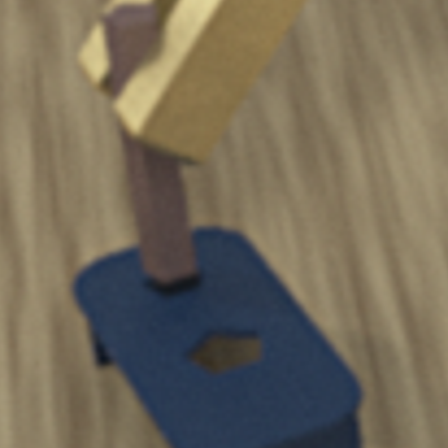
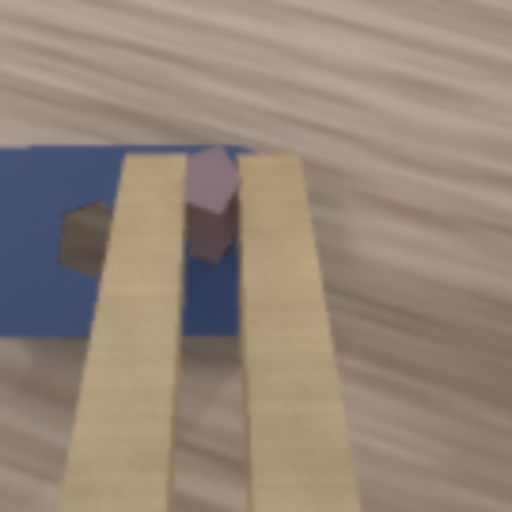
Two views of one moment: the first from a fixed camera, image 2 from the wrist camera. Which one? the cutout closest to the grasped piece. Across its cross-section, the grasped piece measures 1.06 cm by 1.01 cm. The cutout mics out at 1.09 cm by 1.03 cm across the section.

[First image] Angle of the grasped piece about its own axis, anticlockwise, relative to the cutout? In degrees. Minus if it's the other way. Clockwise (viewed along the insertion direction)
0.0
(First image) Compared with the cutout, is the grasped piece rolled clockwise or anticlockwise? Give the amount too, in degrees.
0.0°
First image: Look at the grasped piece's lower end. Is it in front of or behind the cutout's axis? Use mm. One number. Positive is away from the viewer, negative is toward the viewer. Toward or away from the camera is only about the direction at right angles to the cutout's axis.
0.0
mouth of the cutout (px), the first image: (175, 280)
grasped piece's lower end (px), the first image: (172, 266)
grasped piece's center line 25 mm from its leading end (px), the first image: (153, 153)
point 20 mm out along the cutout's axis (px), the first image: (160, 190)
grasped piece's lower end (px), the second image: (210, 234)
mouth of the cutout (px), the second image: (209, 237)
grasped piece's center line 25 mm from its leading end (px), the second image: (210, 212)
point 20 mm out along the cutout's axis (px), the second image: (209, 220)
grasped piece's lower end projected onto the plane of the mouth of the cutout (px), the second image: (210, 236)
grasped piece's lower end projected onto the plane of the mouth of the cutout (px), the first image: (175, 280)
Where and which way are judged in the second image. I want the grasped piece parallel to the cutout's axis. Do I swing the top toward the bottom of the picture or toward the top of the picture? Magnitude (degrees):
0.1° down
